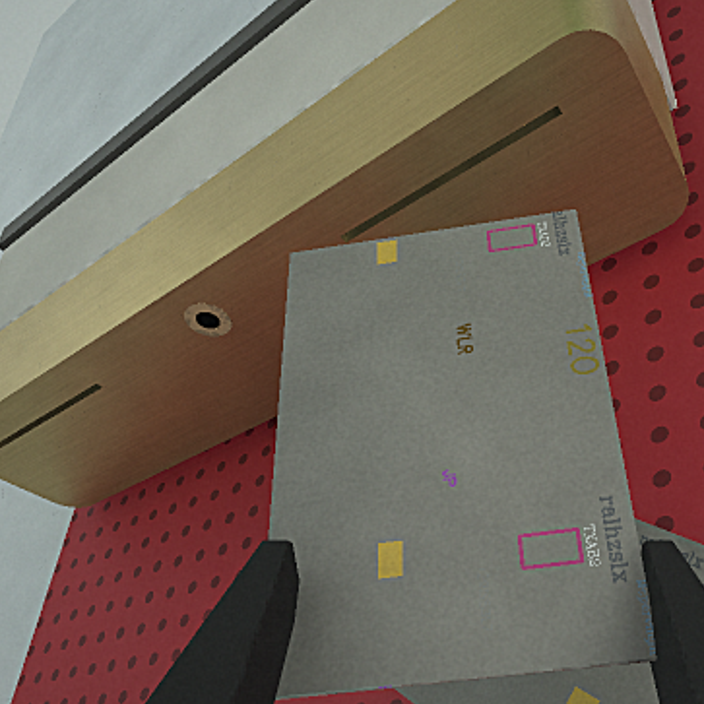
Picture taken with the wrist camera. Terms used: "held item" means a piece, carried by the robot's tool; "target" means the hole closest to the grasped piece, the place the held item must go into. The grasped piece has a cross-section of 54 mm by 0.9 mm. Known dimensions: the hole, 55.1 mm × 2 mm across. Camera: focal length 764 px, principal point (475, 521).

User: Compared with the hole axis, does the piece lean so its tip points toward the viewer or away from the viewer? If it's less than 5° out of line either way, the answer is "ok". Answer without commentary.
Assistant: ok
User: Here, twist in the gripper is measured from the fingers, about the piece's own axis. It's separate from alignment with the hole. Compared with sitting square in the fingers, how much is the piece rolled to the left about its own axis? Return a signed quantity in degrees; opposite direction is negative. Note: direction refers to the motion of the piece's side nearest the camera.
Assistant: 8
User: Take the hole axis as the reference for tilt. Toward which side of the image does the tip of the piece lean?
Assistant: Left
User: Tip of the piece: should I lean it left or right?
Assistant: Right.
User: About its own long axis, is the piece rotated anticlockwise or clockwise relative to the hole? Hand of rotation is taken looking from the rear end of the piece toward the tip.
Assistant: Clockwise
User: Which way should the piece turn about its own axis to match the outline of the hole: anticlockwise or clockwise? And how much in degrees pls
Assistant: 25° anticlockwise
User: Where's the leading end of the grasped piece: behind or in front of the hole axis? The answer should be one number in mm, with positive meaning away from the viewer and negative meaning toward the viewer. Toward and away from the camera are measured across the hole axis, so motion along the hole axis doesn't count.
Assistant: -6.4
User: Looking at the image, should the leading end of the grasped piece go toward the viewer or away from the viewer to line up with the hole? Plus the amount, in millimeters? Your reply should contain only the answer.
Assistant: 6.4 mm away
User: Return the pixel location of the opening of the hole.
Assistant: (442, 179)
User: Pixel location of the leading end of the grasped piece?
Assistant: (431, 232)
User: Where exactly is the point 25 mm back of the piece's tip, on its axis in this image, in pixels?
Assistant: (436, 333)
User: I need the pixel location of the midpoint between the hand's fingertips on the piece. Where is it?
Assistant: (467, 565)
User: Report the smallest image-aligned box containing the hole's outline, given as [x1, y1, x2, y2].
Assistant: [341, 106, 560, 241]
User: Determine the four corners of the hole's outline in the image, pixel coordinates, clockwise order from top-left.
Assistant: (341, 235), (555, 106), (560, 114), (347, 241)
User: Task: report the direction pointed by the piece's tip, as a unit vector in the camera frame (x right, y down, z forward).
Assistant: [-0.06, -0.87, 0.48]
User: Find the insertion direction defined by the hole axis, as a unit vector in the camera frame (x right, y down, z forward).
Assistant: [-0.02, -0.87, 0.49]
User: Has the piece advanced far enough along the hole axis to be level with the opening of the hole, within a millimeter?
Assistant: No
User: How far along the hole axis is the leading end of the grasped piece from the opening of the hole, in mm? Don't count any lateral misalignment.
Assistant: 23.8 mm
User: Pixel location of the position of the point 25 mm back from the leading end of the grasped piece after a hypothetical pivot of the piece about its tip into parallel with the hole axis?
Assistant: (430, 333)
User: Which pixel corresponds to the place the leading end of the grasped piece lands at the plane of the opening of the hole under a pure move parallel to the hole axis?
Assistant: (431, 151)
